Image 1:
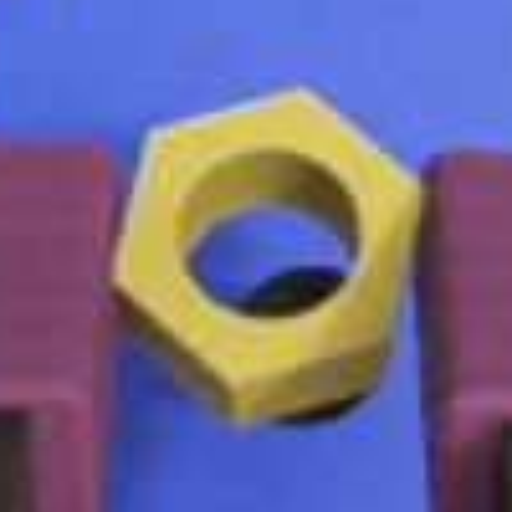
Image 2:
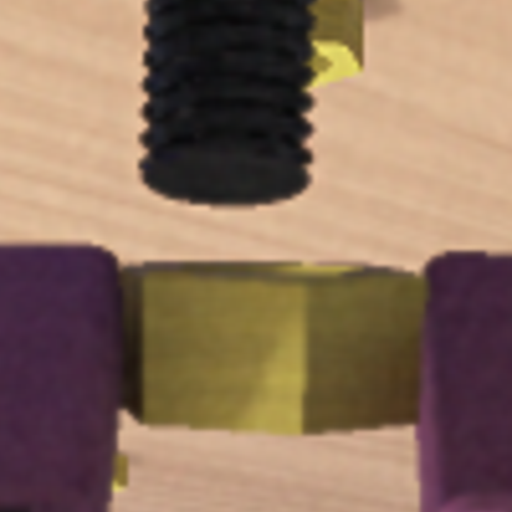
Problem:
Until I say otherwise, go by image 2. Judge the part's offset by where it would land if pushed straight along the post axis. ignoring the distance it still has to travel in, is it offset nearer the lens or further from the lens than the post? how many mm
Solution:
further from the lens, 2.5 mm
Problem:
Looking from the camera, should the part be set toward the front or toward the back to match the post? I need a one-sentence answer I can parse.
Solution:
It should be set toward the front.
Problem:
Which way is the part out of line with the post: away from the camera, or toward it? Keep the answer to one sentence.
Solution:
It is out of line away from the camera.
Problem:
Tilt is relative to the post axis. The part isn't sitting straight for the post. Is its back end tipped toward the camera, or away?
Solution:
Away
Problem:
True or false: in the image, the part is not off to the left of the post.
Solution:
True
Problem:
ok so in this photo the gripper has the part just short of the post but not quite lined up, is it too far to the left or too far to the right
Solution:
too far to the right
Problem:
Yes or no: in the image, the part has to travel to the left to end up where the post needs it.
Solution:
Yes
